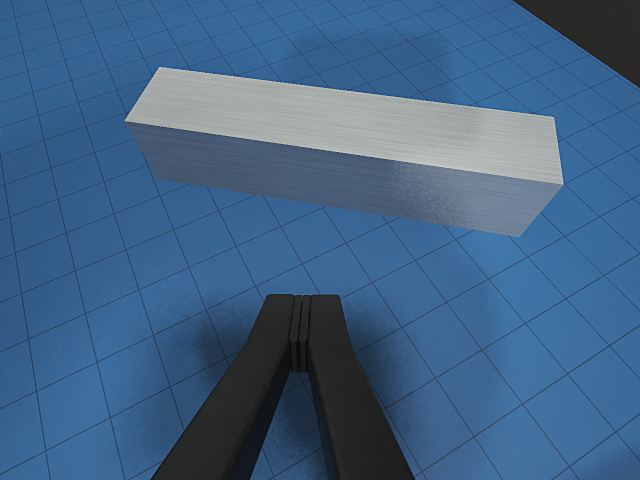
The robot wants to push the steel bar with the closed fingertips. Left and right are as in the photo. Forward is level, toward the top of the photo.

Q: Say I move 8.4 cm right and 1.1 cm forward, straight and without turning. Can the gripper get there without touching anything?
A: Yes

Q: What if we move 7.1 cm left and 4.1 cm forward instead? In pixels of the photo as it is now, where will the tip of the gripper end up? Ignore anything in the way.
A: (108, 201)
